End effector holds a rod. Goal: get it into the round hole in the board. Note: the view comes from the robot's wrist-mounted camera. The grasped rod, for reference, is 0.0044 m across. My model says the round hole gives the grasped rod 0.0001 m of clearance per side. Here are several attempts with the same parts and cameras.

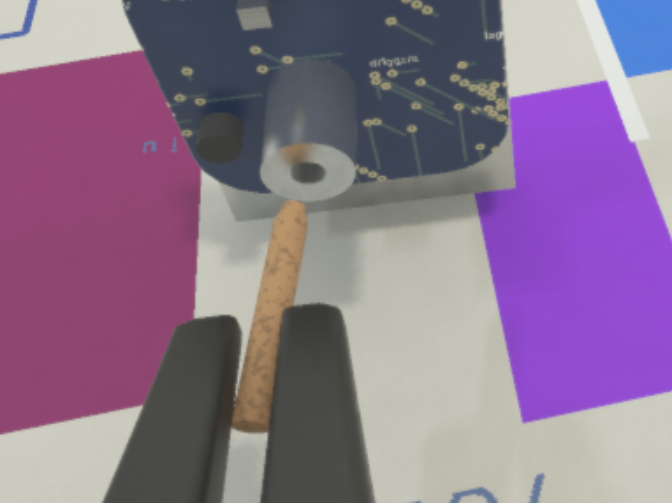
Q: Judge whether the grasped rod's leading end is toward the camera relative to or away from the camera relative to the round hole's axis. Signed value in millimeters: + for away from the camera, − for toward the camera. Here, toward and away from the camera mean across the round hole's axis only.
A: 2.3
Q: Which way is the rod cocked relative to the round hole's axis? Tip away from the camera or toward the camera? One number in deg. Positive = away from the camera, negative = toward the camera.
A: -6
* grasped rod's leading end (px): [294, 205]

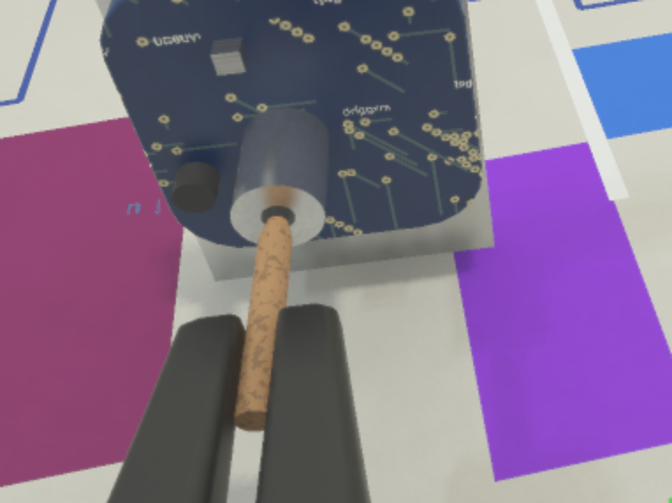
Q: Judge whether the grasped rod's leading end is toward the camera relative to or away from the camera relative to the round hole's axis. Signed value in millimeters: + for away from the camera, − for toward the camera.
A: 0.0
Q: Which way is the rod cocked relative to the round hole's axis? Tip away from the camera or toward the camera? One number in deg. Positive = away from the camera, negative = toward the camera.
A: 0
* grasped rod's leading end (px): [277, 223]

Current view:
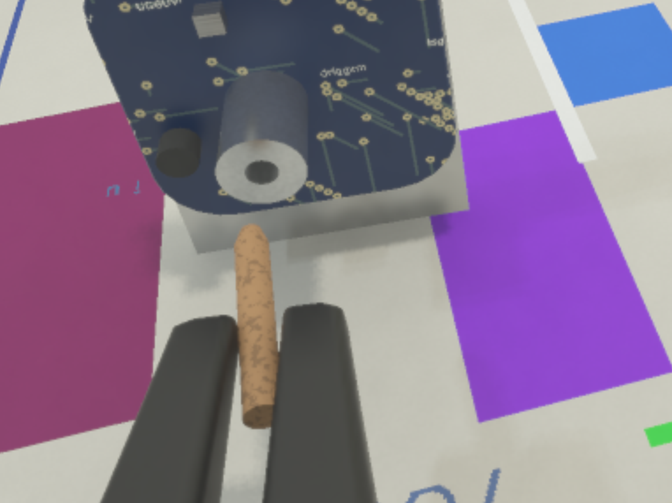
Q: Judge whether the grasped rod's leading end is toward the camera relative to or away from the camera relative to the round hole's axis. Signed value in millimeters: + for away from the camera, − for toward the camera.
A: 2.4
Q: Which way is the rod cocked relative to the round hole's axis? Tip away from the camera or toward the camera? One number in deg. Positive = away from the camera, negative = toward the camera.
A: 3
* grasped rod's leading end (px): [250, 231]
